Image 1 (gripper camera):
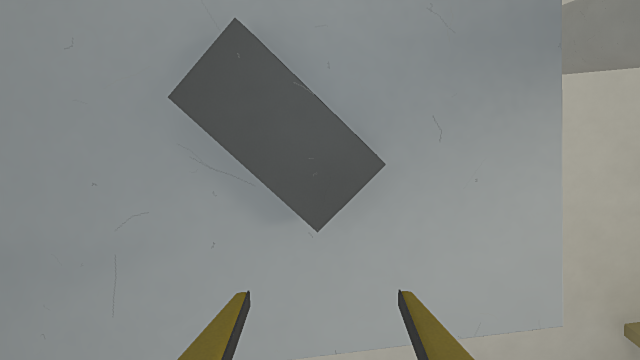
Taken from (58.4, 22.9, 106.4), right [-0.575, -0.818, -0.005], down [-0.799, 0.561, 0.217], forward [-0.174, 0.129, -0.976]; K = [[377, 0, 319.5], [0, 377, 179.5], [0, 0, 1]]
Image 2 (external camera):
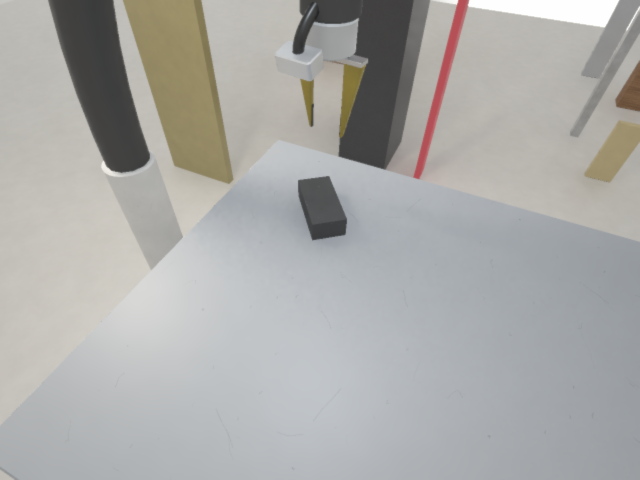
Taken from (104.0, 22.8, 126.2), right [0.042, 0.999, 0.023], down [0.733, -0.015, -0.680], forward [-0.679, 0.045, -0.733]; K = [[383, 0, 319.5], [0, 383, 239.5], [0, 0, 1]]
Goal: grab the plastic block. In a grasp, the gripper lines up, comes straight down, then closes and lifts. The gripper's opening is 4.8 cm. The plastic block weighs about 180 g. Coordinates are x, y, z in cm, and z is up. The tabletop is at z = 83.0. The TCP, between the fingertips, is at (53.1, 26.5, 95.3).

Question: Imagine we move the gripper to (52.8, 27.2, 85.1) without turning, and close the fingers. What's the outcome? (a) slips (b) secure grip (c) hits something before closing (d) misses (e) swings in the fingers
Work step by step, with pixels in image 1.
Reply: Open fingertips: (275, 219) and (357, 218)
Their height above the table: 2.1 cm
Way in: clear.
The fingers overlap it by 1.3 cm from their tips.
They meet a corner or a slope.
That's too steep for friction to hold.
Answer: a
